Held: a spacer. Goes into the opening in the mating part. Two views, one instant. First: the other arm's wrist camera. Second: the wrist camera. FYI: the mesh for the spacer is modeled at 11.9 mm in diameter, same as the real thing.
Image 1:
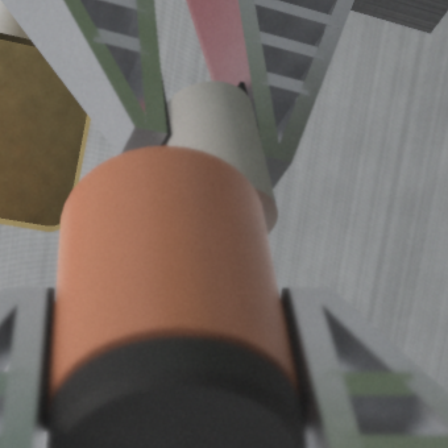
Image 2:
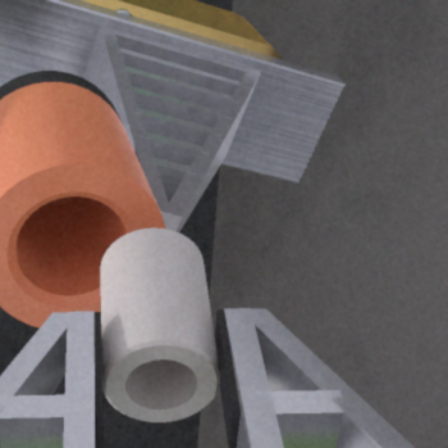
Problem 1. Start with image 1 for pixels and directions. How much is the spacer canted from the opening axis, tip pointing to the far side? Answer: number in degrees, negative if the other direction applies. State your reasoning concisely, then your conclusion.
Tip at x=227, y=221
10 mm back along its center line: x=215, y=160
If it were straight, that would be at x=220, y=172
The difference has a component of 12.7 px to the near side
At about 6.62 px/mm, that's 12.7 / 6.62 = 1.9 mm
Its back end leans asin(1.9 / 10) = 11° that way, so its tip points to the far side
=> 11
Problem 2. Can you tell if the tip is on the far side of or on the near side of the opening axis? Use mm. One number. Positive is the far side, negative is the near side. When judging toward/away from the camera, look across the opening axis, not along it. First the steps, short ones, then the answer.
Image 1: tip at x=227, y=221, opening at x=162, y=231
Image 2: tip at x=151, y=269, opening at x=73, y=252
Let g be the gap along the axis, d the offset away from image 1's camera, and s the offset to the right in image 1
s ≈ 7.6 mm
In image 1 it looks 0.7 mm out along the axis: 0.62 g - 0.78 d + 0.04 s = 0.7
In image 2 it looks 8.3 mm across the axis (right is positive): 0.61 d + 0.79 s = 8.3
Solving: g = 5.4 mm, d = 3.8 mm
=> 3.8
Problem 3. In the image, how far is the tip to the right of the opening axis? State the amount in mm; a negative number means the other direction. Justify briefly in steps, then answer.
Tip at x=227, y=221, opening at x=162, y=231
Gap along the axis ≈ 5.3 mm
Pushed straight in, it lands at x=231, y=250
Its miss has a component of 67.6 px right
Scale that way ≈ 8.94 px/mm
Offset = 67.6 / 8.94 = 7.6 mm
=> 7.6
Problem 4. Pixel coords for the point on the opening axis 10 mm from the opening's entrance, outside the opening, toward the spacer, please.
x=158, y=179
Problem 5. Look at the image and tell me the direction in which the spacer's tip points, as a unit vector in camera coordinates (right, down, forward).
[0.08, 0.79, -0.61]
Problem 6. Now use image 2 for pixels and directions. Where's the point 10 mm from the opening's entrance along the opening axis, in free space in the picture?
x=84, y=296
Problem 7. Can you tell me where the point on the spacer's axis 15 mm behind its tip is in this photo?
x=159, y=362
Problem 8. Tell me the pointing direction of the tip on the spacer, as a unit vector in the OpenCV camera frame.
[0.01, -0.66, 0.75]
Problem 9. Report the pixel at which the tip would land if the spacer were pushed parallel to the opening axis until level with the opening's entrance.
x=143, y=246
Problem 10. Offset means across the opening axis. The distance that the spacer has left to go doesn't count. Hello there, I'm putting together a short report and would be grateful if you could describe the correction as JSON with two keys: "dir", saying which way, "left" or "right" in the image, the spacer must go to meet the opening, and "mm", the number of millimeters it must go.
{"dir": "left", "mm": 8.2}
